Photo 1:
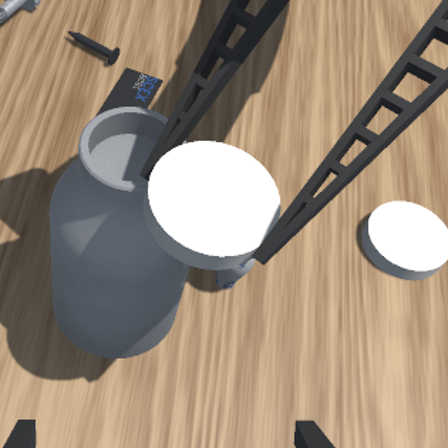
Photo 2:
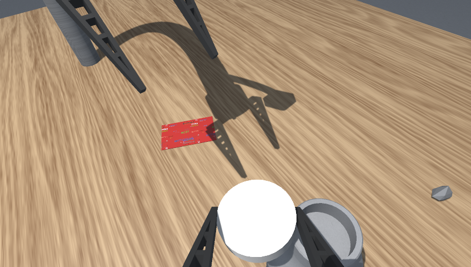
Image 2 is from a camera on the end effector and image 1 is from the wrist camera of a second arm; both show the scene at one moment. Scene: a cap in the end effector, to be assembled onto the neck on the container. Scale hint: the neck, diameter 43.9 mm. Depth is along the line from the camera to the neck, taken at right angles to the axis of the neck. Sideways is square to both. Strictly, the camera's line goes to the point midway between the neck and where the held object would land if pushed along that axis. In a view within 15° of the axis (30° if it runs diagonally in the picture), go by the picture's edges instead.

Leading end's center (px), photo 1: (207, 211)
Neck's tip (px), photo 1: (133, 145)
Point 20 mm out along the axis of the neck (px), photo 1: (137, 111)
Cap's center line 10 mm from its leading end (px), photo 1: (213, 197)
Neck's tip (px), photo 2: (325, 230)
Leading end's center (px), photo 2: (257, 221)
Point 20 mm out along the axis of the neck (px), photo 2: (332, 216)
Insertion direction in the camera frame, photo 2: [0.08, 0.67, 0.74]
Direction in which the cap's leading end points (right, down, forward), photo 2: [0.17, 0.66, 0.73]
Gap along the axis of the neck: 2.5 mm
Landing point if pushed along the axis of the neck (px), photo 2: (257, 223)
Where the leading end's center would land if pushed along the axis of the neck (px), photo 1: (206, 215)

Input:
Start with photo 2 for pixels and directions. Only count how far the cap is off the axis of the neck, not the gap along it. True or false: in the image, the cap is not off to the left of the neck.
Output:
False

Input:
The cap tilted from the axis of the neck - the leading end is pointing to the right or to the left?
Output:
Right

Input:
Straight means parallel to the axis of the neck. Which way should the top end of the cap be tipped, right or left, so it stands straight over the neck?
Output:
It should be tipped right.

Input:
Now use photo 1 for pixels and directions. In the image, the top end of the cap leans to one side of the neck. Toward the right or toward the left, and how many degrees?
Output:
Toward the right, 5°

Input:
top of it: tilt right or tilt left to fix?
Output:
left
